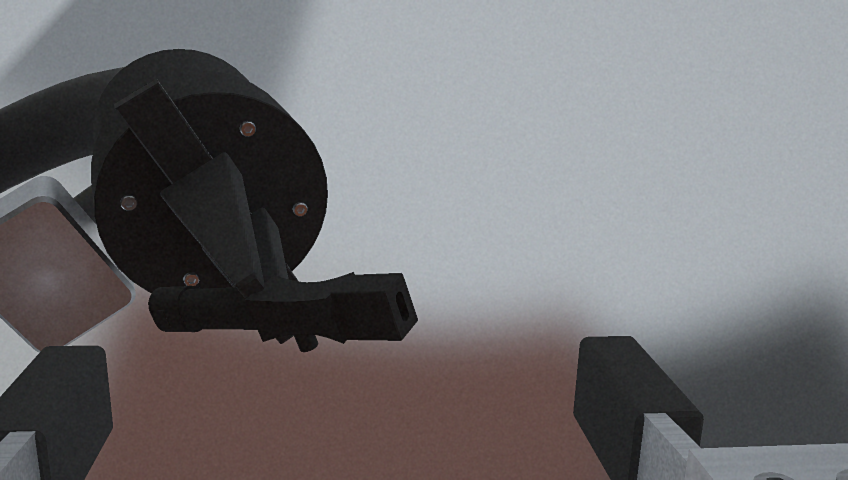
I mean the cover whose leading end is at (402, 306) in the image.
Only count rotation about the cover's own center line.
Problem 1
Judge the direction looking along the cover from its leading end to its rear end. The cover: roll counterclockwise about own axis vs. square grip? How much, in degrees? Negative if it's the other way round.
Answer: -16

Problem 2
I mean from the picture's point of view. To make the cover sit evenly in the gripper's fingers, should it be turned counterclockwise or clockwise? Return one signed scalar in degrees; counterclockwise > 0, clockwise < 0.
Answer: +16

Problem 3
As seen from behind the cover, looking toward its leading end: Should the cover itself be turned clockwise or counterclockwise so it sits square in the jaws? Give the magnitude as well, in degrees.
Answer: clockwise, 16°

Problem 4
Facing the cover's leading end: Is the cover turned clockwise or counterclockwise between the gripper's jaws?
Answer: clockwise
